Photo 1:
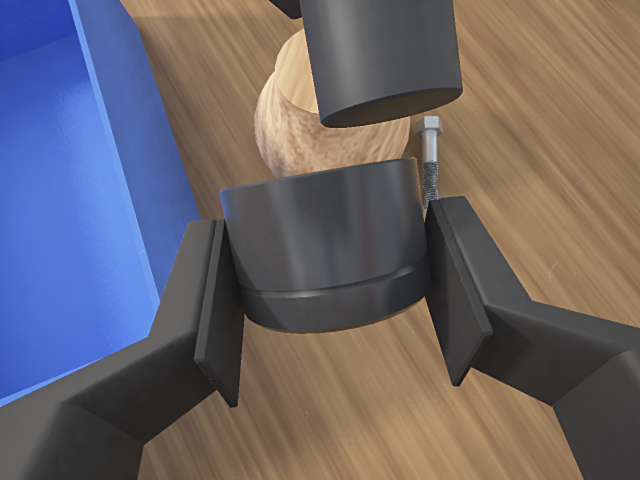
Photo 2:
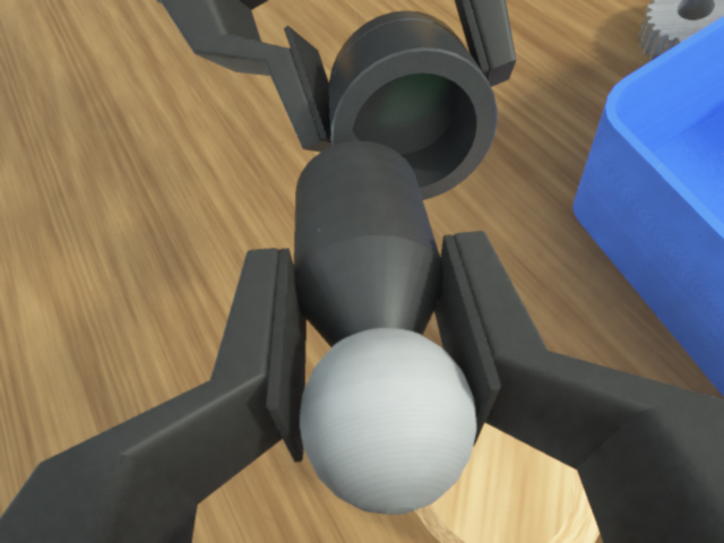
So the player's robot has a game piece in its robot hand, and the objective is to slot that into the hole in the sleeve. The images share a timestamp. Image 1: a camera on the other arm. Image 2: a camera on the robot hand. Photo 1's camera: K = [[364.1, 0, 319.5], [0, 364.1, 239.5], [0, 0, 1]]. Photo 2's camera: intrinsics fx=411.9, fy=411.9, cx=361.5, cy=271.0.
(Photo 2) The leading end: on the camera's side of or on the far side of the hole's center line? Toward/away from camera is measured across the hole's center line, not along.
Far side
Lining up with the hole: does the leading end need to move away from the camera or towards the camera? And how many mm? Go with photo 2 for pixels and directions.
4.8 mm towards
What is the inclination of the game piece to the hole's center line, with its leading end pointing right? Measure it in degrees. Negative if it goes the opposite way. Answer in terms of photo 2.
-1
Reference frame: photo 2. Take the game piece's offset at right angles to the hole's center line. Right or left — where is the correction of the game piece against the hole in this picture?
Right
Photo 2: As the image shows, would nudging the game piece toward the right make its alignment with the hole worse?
No
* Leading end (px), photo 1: (389, 112)
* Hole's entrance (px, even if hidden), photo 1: (317, 174)
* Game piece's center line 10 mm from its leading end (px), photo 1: (381, 56)
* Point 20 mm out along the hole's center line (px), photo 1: (298, 61)
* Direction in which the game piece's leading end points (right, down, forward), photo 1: [0.18, 0.97, 0.15]
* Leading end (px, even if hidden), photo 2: (356, 194)
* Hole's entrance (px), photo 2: (414, 137)
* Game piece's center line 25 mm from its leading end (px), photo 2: (368, 282)
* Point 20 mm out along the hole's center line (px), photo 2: (431, 193)
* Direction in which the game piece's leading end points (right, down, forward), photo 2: [-0.09, -0.73, 0.67]
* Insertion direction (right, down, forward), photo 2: [-0.08, -0.73, 0.67]
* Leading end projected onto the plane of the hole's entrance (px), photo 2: (354, 171)
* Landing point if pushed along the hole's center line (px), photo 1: (395, 160)
